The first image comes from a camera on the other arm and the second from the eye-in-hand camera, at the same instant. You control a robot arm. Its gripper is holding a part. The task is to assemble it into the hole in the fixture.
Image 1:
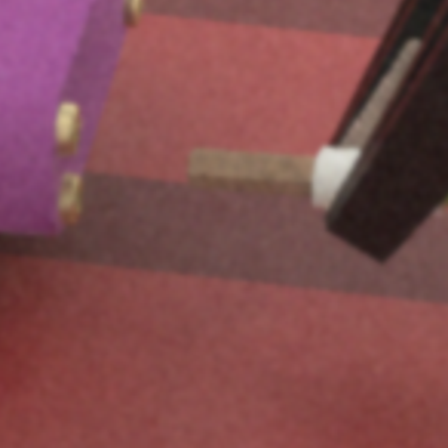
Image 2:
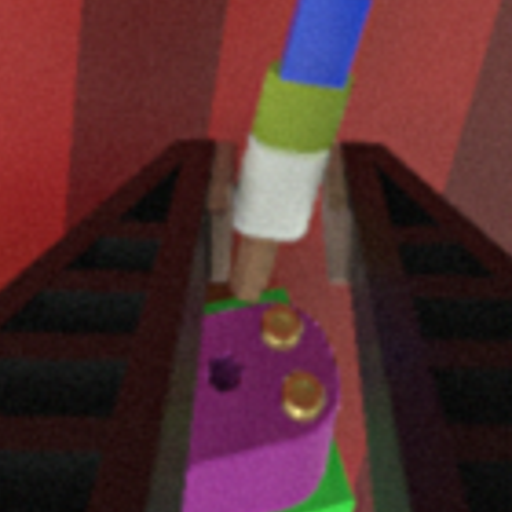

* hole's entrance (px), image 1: [77, 127]
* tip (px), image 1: [191, 168]
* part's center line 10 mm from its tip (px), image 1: [288, 175]
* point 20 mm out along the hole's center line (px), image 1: [270, 143]
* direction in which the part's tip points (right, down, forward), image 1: [-0.99, -0.07, 0.11]
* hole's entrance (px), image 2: [224, 372]
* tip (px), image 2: [247, 286]
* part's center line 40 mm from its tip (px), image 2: [319, 47]
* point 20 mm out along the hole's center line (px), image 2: [237, 264]
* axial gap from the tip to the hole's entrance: 0.0122 m
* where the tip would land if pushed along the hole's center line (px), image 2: [239, 350]
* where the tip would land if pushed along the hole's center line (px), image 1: [73, 158]
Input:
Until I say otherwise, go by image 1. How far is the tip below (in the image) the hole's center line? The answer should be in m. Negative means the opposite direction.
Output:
0.0032
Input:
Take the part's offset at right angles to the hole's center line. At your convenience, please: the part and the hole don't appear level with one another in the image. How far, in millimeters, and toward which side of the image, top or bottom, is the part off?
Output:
Toward the bottom, 3.2 mm
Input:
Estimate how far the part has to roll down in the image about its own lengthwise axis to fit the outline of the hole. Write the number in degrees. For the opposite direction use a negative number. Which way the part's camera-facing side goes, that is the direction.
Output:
17
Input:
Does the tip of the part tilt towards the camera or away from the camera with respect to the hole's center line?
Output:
away
